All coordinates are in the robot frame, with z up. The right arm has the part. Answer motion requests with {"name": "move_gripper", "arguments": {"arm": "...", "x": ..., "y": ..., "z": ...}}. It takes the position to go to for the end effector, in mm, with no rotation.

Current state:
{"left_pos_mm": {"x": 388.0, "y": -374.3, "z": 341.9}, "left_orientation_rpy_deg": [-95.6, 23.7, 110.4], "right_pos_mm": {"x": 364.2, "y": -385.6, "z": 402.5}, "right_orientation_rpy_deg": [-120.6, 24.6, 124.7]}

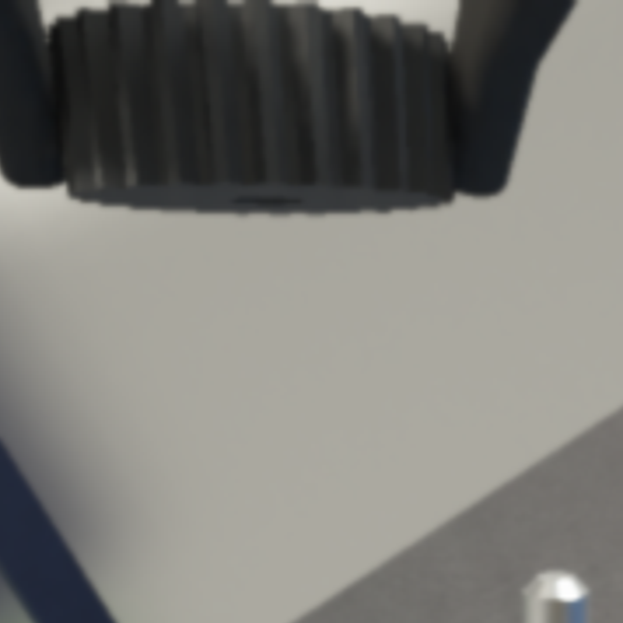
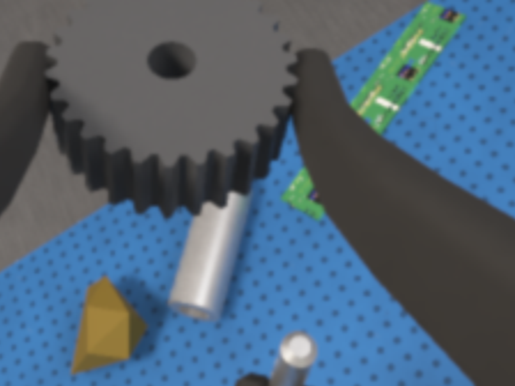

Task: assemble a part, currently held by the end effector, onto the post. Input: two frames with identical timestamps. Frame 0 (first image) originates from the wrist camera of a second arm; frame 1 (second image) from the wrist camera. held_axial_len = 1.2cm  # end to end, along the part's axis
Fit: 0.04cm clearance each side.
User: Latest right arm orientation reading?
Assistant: [-120.6, 24.6, 124.7]
